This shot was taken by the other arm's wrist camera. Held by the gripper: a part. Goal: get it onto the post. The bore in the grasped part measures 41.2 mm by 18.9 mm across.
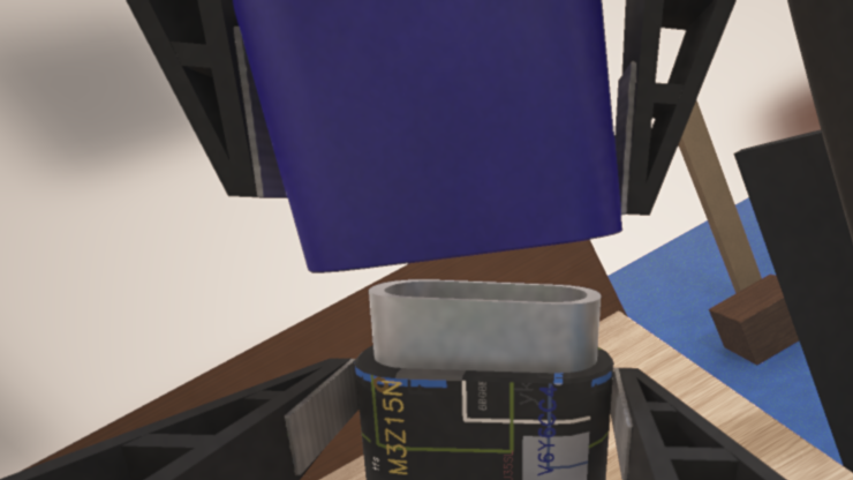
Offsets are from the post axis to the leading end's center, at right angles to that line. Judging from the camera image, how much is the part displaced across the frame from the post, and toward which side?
2.3 mm toward the left

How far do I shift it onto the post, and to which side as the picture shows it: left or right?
2.3 mm to the right

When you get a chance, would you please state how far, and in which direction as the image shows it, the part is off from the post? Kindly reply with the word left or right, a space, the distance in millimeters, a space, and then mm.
left 2.3 mm

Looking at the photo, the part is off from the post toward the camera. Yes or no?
Yes

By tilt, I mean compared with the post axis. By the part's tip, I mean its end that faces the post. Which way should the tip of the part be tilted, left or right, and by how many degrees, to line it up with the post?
Left, 9.1 degrees

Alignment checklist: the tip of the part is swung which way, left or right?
right

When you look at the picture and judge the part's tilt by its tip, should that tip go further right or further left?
The tip should go further left.

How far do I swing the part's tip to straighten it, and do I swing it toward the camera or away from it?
2.1°, away from the camera
